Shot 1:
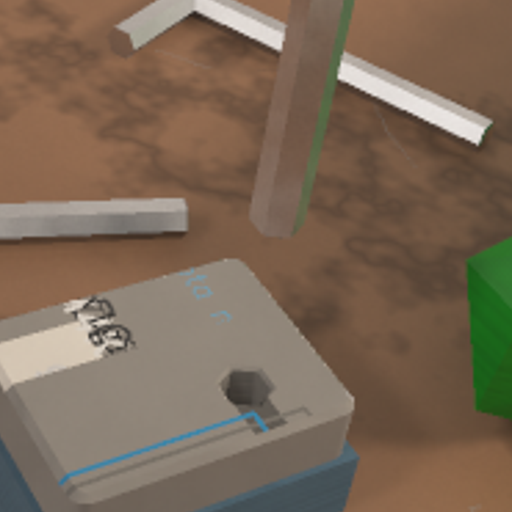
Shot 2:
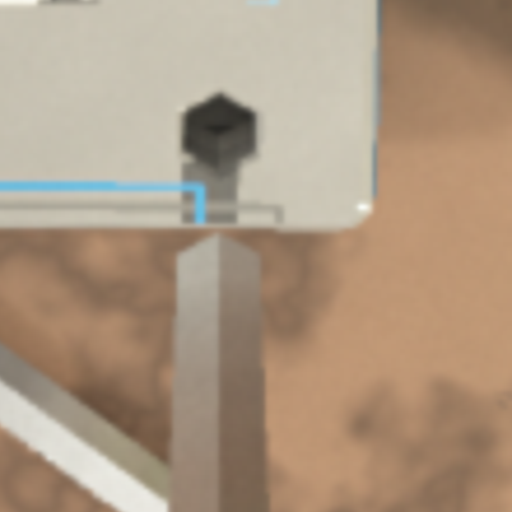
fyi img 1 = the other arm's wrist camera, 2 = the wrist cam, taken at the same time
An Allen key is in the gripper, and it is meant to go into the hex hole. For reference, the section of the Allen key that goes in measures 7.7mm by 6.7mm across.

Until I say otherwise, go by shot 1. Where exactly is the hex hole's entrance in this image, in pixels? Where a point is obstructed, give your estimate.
(245, 385)

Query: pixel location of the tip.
(275, 223)

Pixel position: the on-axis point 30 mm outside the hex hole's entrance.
(277, 232)

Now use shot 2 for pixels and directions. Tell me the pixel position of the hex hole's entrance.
(218, 134)

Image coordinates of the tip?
(218, 273)

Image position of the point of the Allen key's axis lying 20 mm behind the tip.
(218, 394)

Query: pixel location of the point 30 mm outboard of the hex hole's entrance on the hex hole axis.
(218, 277)

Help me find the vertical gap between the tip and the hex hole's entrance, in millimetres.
31.0 mm

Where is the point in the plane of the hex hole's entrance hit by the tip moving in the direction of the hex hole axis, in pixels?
(218, 126)

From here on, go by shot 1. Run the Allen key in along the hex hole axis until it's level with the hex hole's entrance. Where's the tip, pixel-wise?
(242, 381)

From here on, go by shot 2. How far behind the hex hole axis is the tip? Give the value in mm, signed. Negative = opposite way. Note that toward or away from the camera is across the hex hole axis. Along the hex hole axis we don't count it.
-0.9

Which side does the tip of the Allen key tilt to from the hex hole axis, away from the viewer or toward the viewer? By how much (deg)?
0 deg

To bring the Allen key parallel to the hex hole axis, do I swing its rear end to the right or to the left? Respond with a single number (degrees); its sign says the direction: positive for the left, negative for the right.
0

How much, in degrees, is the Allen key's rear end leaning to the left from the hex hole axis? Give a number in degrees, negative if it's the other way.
0

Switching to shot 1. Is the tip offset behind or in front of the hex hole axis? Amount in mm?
behind, 0.7 mm
